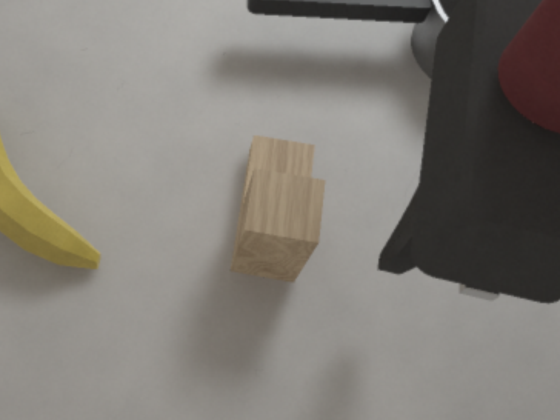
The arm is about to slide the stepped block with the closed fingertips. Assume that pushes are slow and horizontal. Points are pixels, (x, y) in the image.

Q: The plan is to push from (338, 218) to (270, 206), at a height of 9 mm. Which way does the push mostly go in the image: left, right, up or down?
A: left

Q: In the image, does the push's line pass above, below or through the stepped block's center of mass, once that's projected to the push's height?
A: Above it

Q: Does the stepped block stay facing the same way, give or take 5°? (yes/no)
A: no
